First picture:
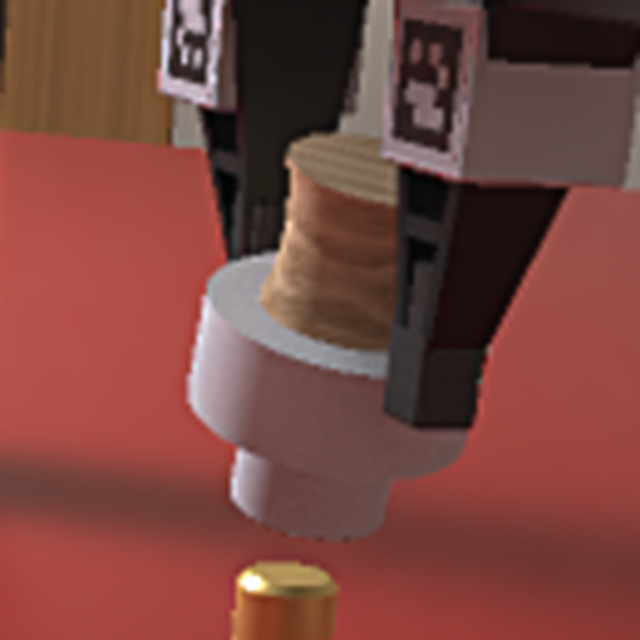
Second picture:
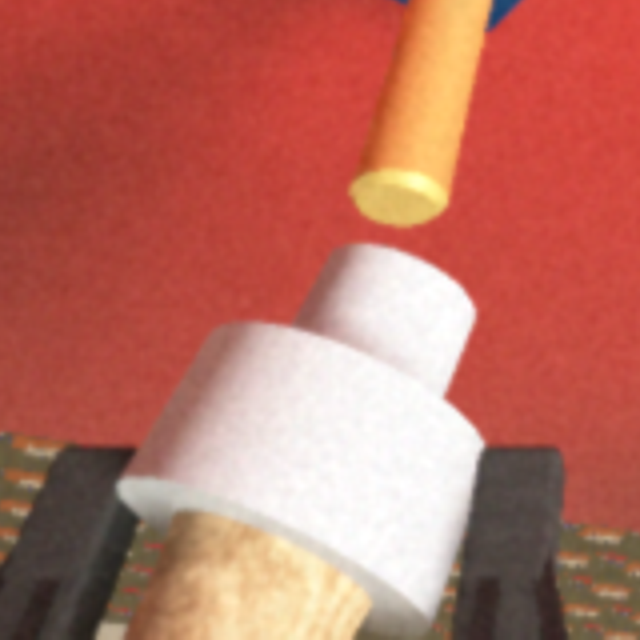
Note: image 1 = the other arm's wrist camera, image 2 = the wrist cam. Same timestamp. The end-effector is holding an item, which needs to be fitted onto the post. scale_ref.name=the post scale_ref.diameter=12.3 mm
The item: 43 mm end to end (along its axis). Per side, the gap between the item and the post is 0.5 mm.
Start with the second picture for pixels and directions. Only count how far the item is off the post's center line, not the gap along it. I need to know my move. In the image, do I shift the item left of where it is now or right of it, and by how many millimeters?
Left of it, 3 mm
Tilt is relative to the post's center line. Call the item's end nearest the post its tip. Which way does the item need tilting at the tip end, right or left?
Left
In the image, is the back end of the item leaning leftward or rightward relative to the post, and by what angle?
Leftward, 14°
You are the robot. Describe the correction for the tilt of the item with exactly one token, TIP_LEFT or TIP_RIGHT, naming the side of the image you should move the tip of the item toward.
TIP_LEFT
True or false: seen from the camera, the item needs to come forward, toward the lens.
True
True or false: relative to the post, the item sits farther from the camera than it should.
True
